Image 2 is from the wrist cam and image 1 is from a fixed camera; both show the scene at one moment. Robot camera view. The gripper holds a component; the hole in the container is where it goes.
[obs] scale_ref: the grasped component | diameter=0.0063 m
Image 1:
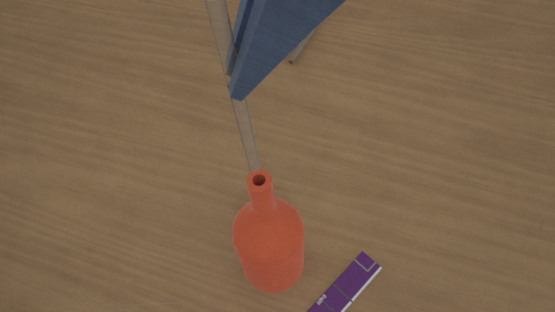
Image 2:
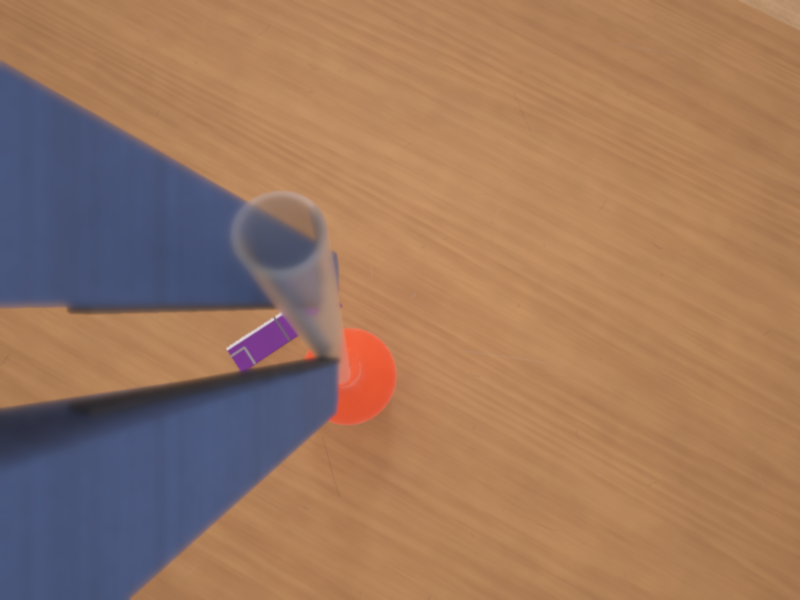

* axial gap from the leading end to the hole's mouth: 9 mm
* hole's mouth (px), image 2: [339, 366]
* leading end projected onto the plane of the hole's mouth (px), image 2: [342, 375]
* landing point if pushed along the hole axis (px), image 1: [256, 175]
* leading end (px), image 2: [340, 374]

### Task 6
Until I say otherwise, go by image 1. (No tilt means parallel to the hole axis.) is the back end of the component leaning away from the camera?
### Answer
no

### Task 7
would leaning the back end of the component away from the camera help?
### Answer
yes
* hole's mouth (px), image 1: [258, 180]
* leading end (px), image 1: [254, 166]

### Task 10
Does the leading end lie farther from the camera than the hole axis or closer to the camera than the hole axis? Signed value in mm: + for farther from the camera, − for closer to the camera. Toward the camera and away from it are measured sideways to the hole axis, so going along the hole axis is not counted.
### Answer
3

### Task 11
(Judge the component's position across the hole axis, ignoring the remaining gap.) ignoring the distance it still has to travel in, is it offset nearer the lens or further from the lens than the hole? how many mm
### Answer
further from the lens, 3 mm
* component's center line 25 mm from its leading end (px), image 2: [336, 365]
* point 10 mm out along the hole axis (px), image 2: [337, 364]

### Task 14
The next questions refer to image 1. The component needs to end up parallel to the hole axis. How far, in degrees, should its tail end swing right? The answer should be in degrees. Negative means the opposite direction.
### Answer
1
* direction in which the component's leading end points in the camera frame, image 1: [0.07, 0.50, 0.86]
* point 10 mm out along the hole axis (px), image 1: [257, 170]
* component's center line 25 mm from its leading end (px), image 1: [248, 140]
